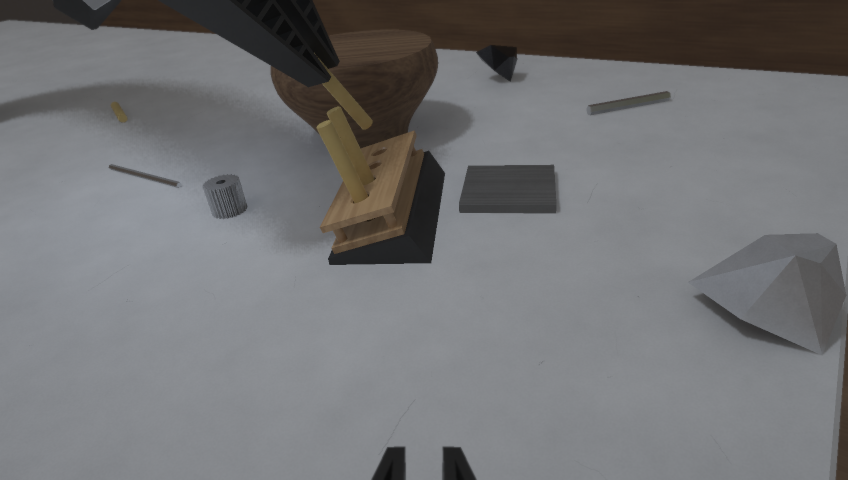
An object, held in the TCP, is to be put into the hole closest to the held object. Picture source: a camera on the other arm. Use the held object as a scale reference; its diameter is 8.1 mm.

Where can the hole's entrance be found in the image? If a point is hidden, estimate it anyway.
[379, 151]

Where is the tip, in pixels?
[367, 125]

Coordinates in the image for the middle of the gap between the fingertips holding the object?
[323, 74]

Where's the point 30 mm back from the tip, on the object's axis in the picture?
[336, 89]

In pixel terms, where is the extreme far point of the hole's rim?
[378, 149]

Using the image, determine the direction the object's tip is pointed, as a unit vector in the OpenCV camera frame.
[0.52, 0.54, 0.66]

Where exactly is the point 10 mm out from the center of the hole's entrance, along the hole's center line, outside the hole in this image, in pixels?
[372, 137]

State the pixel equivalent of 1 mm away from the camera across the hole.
0.5

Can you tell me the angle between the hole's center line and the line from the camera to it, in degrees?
72°

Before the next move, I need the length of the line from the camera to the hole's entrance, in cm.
34.5 cm

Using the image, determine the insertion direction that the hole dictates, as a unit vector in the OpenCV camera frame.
[0.36, 0.80, 0.47]

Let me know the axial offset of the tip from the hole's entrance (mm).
18.0 mm

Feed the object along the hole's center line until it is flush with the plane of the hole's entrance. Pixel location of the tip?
[379, 151]

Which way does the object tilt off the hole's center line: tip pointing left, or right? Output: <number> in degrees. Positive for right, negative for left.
15

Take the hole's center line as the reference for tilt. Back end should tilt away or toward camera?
away

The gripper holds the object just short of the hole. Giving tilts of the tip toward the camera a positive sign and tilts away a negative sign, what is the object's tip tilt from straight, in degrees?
-15°
